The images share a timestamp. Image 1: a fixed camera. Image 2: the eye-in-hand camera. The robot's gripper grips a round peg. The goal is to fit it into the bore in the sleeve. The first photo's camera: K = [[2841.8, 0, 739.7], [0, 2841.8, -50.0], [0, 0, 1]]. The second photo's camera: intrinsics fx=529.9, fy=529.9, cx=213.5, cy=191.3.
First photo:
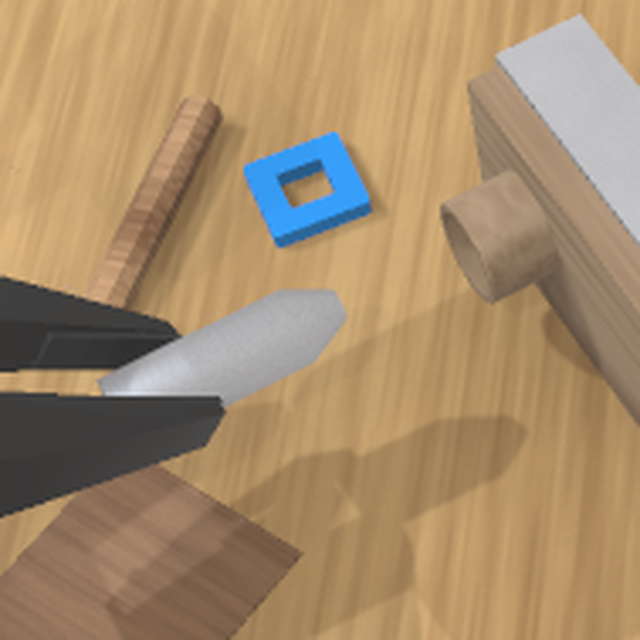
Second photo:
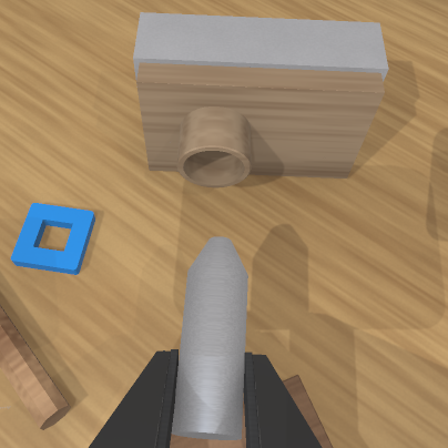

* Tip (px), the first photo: [340, 304]
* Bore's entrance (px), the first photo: [466, 254]
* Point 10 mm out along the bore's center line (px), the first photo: [423, 275]
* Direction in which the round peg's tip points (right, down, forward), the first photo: [0.86, -0.41, 0.30]
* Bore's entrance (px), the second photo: [213, 168]
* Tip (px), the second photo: [220, 241]
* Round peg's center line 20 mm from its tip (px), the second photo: [215, 312]
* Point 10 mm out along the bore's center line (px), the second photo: [212, 195]
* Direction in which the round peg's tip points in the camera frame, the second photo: [0.07, -0.87, 0.49]
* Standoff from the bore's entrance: 29.5 mm
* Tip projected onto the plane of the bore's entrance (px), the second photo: [222, 154]
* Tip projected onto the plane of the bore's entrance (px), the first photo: [468, 239]

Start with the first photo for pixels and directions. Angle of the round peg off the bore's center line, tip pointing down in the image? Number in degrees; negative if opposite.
0.4

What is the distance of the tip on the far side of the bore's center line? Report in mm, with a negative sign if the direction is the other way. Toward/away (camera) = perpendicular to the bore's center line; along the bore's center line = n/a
-7.9

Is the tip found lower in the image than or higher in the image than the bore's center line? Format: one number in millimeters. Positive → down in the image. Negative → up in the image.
-2.5

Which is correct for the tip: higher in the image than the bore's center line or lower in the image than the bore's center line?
Higher

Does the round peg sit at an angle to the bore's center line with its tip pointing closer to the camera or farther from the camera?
Closer

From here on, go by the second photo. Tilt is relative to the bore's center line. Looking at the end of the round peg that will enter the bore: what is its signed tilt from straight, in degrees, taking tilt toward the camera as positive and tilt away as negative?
2.1°

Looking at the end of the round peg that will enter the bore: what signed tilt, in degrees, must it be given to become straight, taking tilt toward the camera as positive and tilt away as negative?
-2.1°
